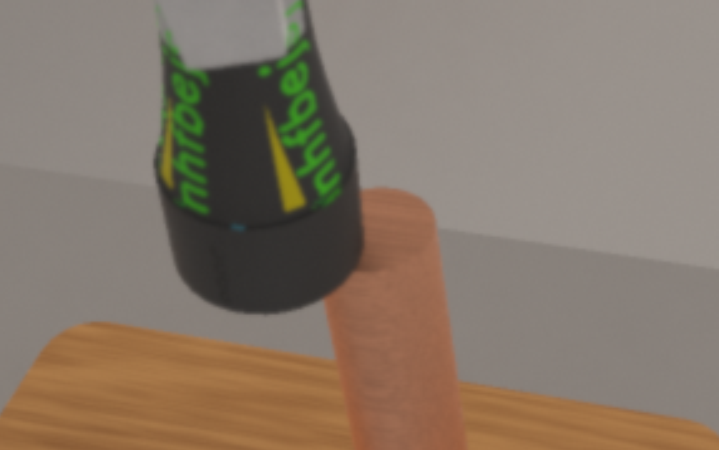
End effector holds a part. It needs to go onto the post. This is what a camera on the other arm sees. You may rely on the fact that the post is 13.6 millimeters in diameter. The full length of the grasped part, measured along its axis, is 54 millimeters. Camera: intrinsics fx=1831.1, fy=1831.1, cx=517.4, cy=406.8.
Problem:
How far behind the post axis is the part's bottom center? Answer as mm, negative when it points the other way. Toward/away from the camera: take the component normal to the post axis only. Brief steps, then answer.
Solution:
Bottom at (269, 243), post at (373, 228)
Gap along the axis ≈ 2.4 mm
Pushed straight on, it lands at (273, 260)
Its miss has a component of 12.4 px toward the viewer
Scale that way ≈ 6.17 px/mm
Offset = 12.4 / 6.17 = 2.0 mm
Final answer: -2.0
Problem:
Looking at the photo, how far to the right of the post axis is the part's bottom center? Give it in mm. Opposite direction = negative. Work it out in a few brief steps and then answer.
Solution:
Bottom at (269, 243), post at (373, 228)
Gap along the axis ≈ 2.4 mm
Pushed straight on, it lands at (273, 260)
Its miss has a component of 104.5 px to the left
Scale that way ≈ 9.38 px/mm
Offset = 104.5 / 9.38 = 11.1 mm
Final answer: -11.1
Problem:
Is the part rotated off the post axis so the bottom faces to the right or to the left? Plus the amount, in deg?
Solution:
3 deg left
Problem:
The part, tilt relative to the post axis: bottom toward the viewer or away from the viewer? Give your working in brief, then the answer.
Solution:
If it were straight, the part would be seen about 49° from end-on
It's seen about 43° from end-on
Its back end leans 49 - 43 = 6° toward the viewer, so its bottom points away from the viewer
Final answer: Away
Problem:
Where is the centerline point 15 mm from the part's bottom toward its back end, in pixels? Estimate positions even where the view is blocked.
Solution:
(253, 140)
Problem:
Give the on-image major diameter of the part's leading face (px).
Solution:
192
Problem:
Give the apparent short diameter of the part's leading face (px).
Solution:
140
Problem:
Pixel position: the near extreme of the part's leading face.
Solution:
(281, 315)
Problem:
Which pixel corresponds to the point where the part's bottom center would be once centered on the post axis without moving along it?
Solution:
(370, 211)
